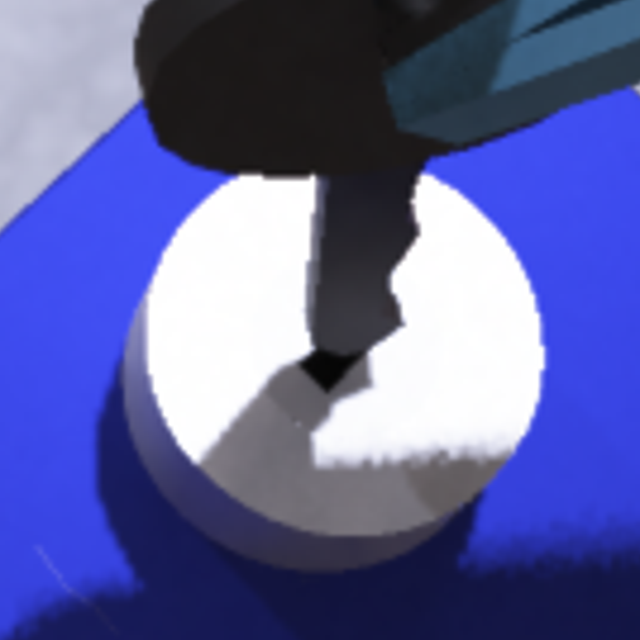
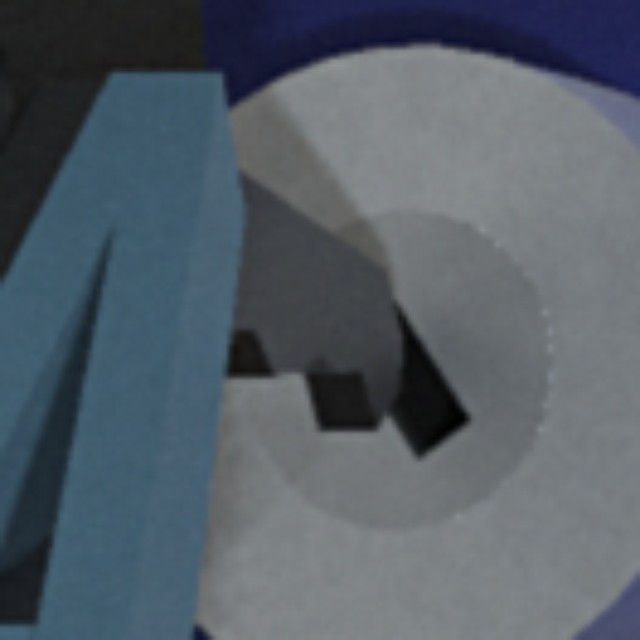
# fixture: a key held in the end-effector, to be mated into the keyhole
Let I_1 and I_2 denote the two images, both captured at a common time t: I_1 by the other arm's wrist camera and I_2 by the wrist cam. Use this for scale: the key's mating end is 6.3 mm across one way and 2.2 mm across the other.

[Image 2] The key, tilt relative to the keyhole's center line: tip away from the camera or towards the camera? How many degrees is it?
Away, 8 deg

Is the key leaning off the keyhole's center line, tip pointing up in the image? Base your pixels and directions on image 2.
No

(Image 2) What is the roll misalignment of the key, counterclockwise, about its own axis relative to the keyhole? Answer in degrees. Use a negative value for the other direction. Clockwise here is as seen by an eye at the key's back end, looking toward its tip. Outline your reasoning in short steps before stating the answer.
Across its tip, its midline runs from [371, 389] to [374, 340]
Matched to the keyhole, that would run from [385, 385] to [359, 344]
So it's rolled about 35° clockwise
Answer: -35
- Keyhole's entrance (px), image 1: [347, 343]
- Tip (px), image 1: [353, 336]
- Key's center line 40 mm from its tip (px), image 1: [391, 55]
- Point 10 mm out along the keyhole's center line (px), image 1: [377, 303]
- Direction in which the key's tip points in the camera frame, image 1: [-0.19, 0.32, 0.93]
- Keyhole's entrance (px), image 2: [400, 369]
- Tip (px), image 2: [372, 365]
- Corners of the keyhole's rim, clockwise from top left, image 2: [327, 318], [382, 278], [473, 421], [418, 461]
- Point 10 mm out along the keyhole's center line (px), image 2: [292, 358]
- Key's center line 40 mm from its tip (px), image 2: [43, 170]
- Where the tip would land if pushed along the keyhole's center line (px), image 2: [396, 367]
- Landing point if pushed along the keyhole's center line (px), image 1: [346, 345]
